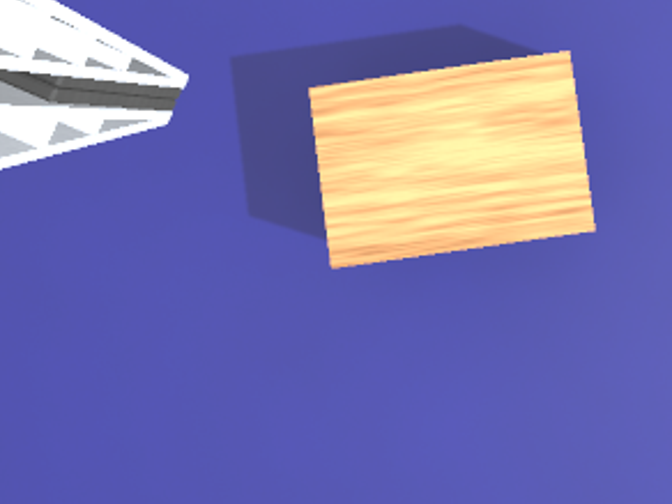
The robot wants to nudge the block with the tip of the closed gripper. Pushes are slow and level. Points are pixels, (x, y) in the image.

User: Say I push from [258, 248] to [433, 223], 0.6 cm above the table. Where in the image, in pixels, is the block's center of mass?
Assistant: [459, 157]

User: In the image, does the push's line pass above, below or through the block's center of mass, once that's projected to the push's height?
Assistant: Below it

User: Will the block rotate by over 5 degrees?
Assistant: Yes.
